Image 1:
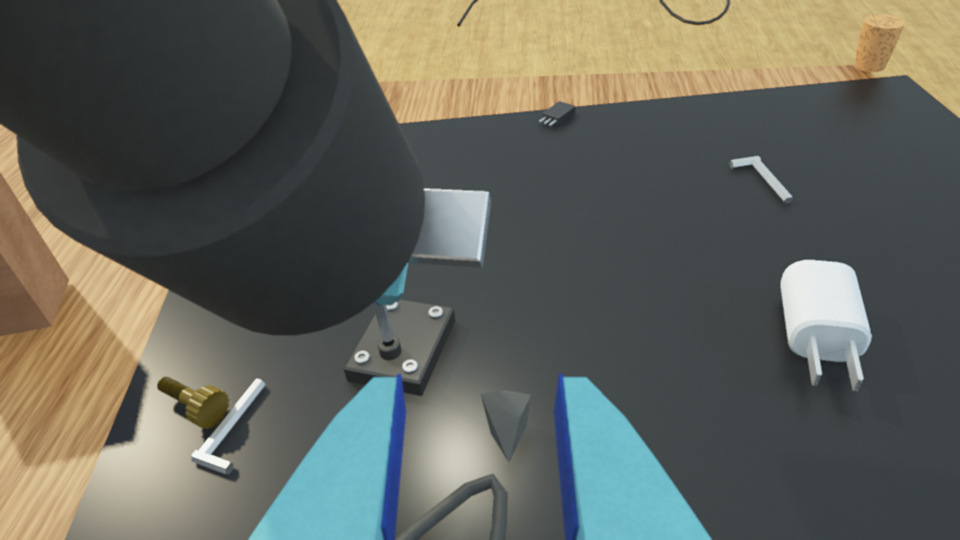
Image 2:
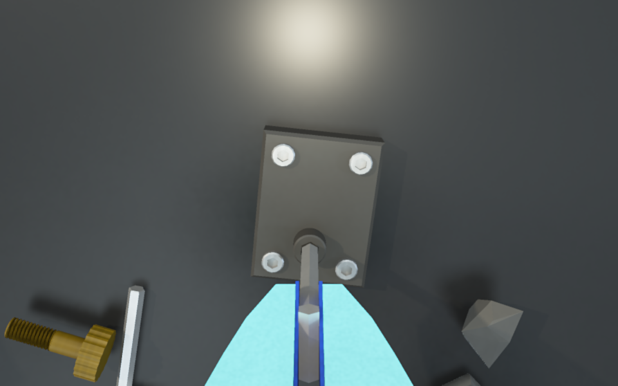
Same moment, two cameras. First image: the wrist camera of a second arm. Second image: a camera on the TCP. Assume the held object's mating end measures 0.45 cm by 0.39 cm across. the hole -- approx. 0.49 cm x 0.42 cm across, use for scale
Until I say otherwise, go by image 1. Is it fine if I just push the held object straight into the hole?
Not yet. Turn the held object 6° clockwise, as seen from its tail end. Then slide it straight in.

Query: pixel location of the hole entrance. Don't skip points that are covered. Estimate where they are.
(388, 342)

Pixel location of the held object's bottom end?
(388, 338)

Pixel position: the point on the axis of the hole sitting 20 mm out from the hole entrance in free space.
(379, 303)

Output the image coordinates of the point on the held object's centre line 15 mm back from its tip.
(380, 309)

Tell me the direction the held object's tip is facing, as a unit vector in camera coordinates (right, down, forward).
[0.08, 0.75, 0.66]

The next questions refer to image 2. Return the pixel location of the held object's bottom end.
(309, 251)

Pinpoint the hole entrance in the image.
(309, 250)

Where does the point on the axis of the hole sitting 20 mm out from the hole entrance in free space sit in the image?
(309, 284)

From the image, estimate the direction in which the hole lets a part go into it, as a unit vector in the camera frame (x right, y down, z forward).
[0.00, -0.27, 0.96]

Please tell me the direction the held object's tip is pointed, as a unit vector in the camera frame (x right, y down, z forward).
[0.01, -0.27, 0.96]

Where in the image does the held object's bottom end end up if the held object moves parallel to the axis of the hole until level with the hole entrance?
(309, 249)

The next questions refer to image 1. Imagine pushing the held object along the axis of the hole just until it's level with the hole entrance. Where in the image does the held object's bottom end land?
(388, 341)

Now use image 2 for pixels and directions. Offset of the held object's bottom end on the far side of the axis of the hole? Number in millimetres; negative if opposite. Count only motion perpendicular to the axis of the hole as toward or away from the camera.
-0.5

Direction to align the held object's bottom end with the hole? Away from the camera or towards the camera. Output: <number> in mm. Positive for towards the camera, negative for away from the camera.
-0.5
